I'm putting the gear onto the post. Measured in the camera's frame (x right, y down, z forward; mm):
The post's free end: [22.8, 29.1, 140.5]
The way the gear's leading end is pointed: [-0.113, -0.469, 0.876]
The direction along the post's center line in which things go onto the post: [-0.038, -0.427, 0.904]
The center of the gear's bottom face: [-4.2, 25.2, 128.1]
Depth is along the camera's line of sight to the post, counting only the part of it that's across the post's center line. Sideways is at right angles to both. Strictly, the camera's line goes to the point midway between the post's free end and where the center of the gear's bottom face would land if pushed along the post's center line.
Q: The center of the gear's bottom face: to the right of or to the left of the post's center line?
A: left
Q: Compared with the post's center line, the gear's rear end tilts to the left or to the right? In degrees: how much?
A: right, 3.8°
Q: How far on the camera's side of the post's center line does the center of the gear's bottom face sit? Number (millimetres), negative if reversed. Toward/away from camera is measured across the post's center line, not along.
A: +13.1
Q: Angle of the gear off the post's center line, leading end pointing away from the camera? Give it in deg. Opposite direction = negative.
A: -3.5
